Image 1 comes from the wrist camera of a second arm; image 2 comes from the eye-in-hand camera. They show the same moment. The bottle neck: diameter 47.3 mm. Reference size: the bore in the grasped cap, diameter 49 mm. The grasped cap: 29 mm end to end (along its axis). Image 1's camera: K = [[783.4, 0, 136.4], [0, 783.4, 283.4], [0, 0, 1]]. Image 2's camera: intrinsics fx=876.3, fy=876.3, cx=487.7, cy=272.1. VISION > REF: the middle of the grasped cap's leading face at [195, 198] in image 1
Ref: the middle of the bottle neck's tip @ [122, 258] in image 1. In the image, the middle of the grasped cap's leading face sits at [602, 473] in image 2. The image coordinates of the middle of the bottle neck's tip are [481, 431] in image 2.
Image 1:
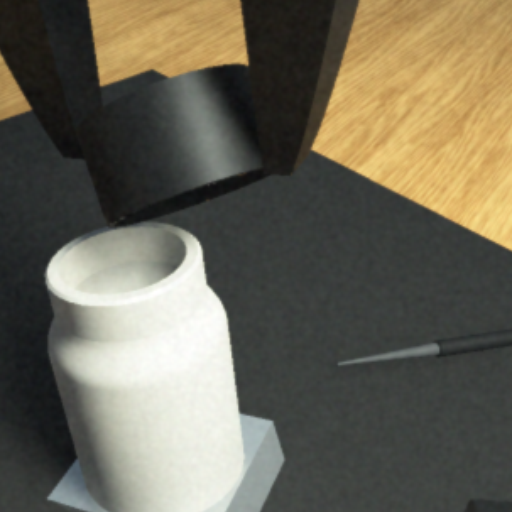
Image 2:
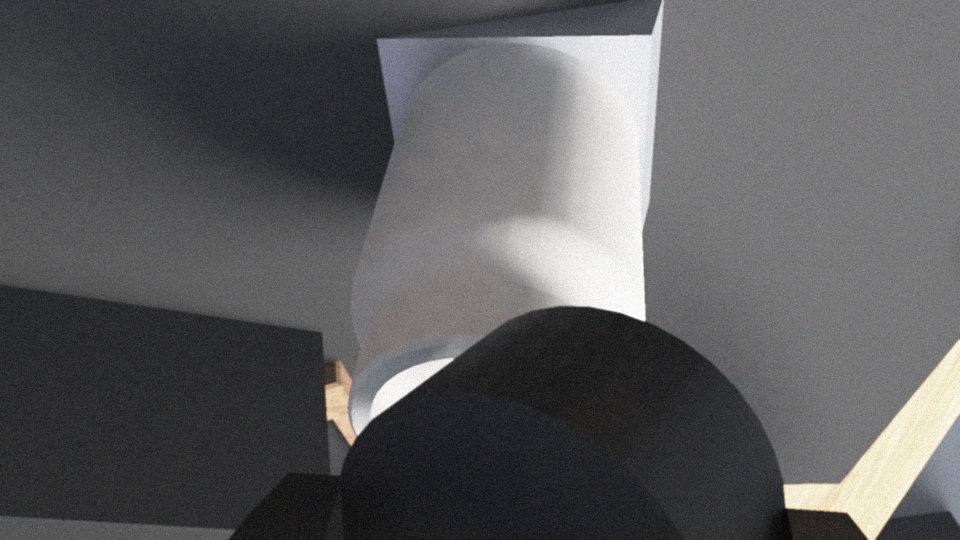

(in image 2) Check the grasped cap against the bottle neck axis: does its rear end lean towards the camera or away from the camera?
towards
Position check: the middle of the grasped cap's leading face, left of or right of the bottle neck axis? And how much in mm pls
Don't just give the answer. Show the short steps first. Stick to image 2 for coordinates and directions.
Leading end at [602, 473], bottle neck at [481, 431]
Gap along the axis ≈ 15.5 mm
Pushed straight on, it lands at [602, 390]
Its miss has a component of 117.8 px right
Scale that way ≈ 6.04 px/mm
Offset = 117.8 / 6.04 = 19.5 mm
Final answer: 19.5 mm right
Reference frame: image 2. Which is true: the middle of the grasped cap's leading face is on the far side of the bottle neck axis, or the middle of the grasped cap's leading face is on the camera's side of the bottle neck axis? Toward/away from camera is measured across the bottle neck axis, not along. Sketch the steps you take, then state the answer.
Image 2: leading end at [602, 473], bottle neck at [481, 431]
Image 1: leading end at [195, 198], bottle neck at [122, 258]
Let g be the gap along the axis, d the offset away from image 2's camera, and s the offset to the right in image 2
s ≈ 19.5 mm
In image 2 it looks 3.6 mm out along the axis: 0.81 g + 0.58 d - 0.05 s = 3.6
In image 1 it looks 12.8 mm out along the axis: 0.87 g - 0.38 d - 0.31 s = 12.8
Solving: g = 15.6 mm, d = -13.9 mm
Final answer: camera's side
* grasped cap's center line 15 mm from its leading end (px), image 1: [178, 148]
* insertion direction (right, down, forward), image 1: [0.16, 0.84, 0.52]
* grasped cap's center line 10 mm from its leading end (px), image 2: [572, 509]
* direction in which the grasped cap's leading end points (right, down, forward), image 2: [0.51, -0.32, 0.80]
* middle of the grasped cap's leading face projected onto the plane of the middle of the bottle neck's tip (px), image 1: [201, 244]
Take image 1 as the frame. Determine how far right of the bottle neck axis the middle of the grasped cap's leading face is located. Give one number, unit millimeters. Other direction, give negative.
23.9
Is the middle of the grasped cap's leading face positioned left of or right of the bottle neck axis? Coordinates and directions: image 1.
right
